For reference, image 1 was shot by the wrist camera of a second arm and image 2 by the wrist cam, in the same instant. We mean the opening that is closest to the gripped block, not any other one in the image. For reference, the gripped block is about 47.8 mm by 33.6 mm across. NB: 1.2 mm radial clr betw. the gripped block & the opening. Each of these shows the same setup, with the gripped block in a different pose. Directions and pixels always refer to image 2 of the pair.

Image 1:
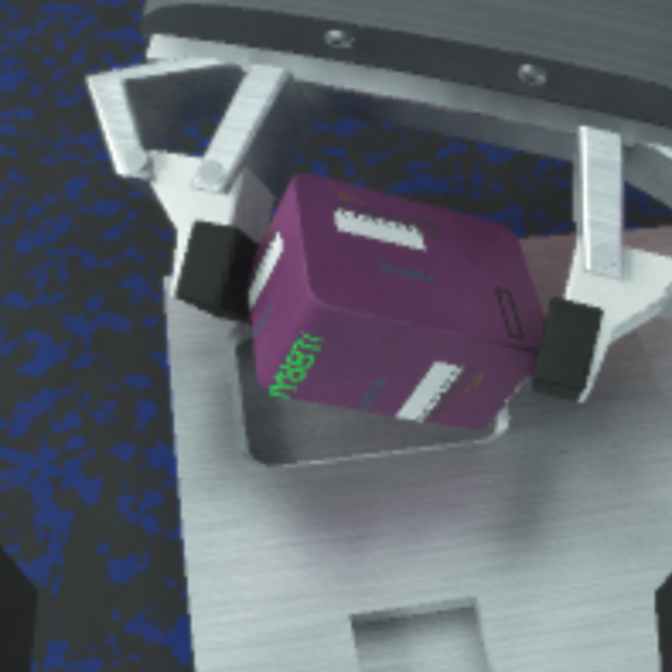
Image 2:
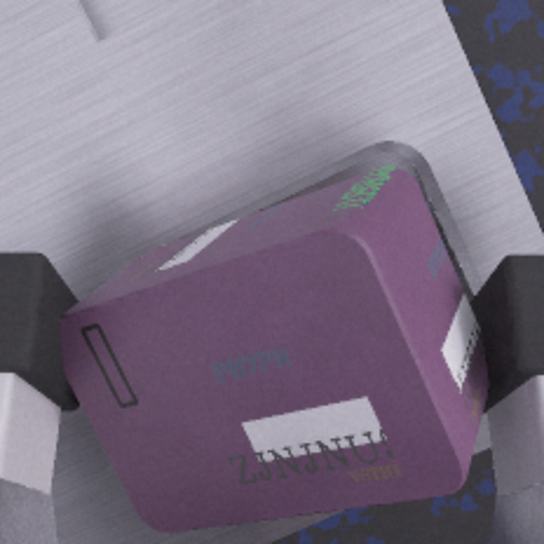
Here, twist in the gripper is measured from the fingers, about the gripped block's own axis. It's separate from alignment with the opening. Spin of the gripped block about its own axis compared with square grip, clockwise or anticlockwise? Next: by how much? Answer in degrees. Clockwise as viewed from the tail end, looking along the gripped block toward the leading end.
26 degrees anticlockwise

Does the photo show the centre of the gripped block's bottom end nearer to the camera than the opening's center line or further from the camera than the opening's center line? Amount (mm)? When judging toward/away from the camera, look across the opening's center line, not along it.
3.6 mm nearer

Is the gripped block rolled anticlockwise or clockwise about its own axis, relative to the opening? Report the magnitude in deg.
2 degrees clockwise
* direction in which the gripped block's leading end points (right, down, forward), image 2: [0.38, -0.32, 0.87]
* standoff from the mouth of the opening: 13.5 mm

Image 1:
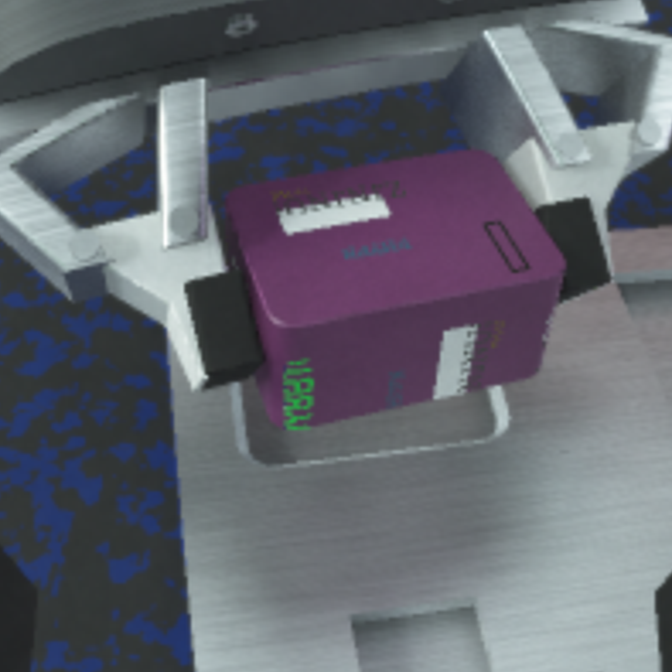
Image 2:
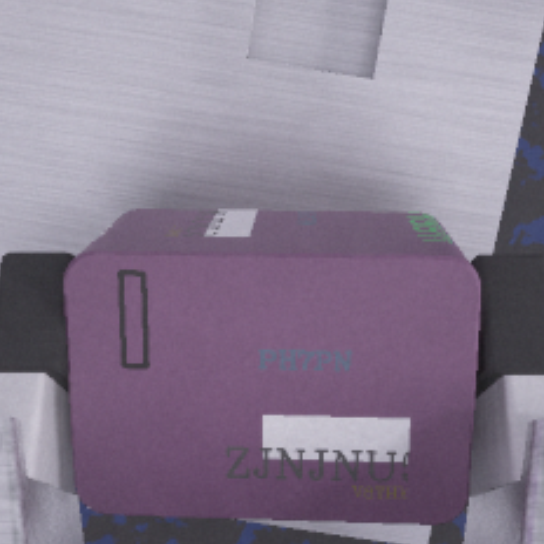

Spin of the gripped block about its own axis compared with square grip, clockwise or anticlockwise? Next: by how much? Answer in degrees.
0 degrees

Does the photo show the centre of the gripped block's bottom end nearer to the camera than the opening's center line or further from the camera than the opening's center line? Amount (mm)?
16.4 mm nearer

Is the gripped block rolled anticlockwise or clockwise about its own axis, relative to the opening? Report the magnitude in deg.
9 degrees anticlockwise
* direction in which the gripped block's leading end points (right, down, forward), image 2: [0.05, -0.20, 0.98]
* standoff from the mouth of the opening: 30.7 mm

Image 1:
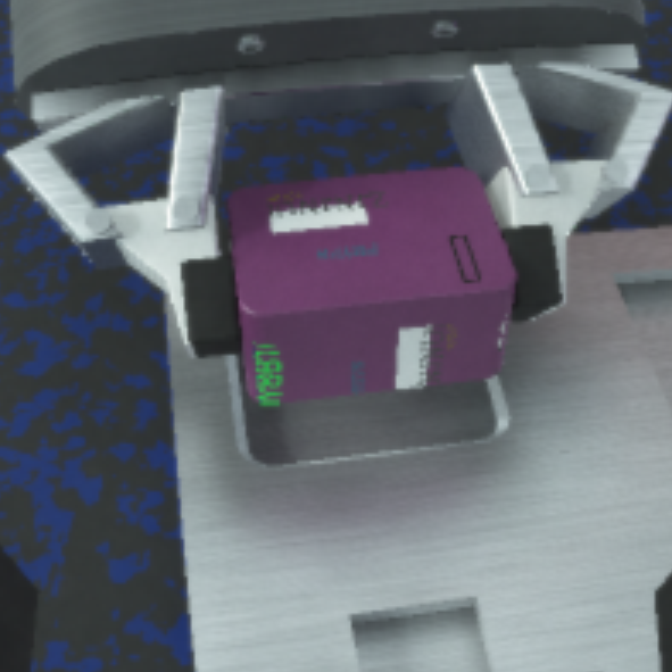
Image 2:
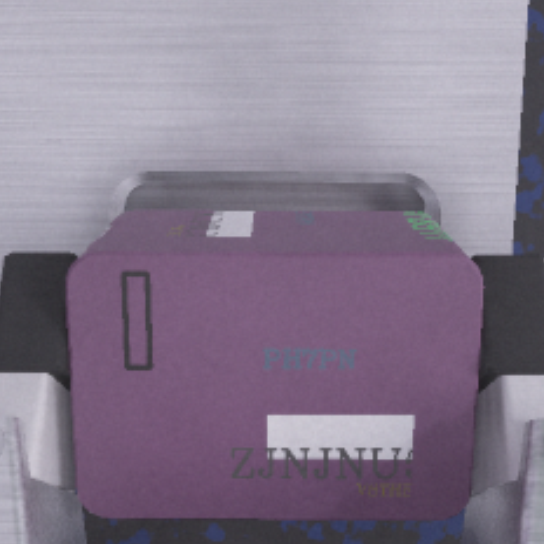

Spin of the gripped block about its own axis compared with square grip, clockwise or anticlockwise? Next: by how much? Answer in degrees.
0 degrees

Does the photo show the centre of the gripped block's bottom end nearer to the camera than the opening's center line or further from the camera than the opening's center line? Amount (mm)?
0.0 mm

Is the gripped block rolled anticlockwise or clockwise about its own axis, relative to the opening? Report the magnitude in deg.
0 degrees
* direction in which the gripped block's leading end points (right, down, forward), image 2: [0.01, -0.20, 0.98]
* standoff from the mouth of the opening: 15.1 mm

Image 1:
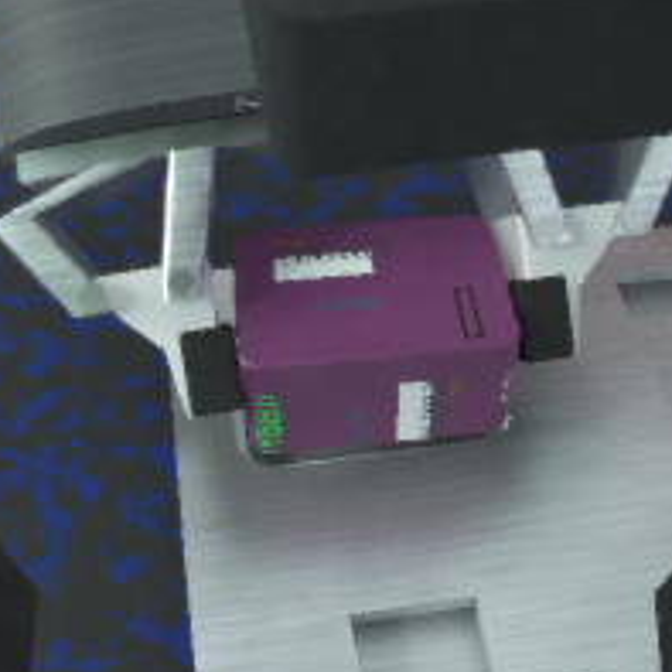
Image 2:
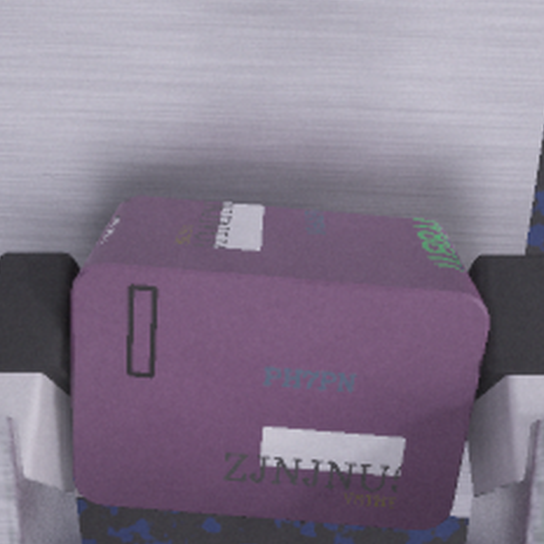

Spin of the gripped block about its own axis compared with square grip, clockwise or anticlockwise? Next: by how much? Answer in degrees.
5 degrees clockwise

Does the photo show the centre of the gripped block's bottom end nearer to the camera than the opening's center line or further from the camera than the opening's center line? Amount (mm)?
8.4 mm nearer

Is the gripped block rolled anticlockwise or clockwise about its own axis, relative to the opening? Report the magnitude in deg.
3 degrees clockwise
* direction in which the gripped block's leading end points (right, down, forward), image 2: [0.02, -0.34, 0.94]
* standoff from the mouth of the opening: 10.7 mm

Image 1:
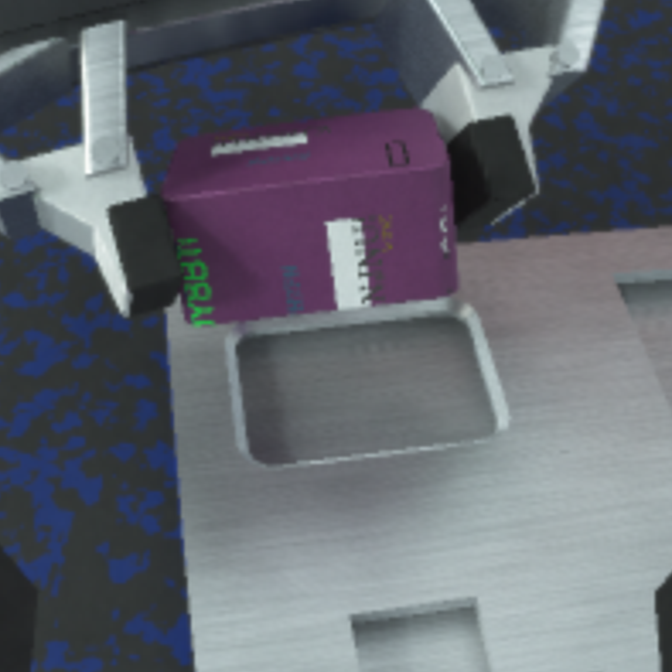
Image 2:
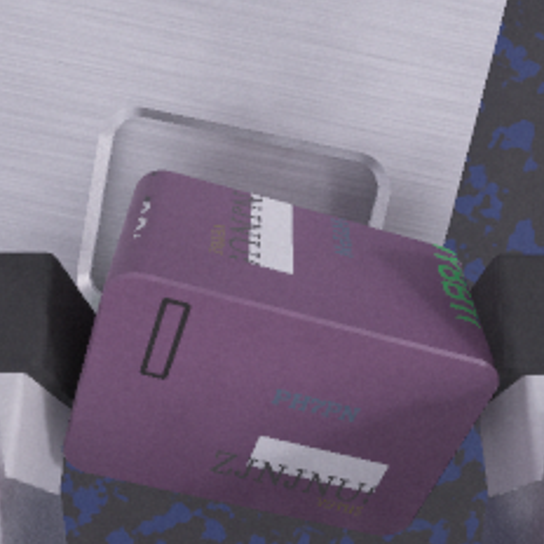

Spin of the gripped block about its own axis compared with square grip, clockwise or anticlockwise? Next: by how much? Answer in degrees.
18 degrees clockwise

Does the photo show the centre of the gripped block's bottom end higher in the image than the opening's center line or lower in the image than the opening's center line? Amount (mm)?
2.7 mm lower

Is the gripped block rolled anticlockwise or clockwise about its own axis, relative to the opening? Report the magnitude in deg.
6 degrees clockwise
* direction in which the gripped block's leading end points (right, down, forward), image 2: [0.01, -0.52, 0.85]
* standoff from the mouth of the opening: 29.9 mm
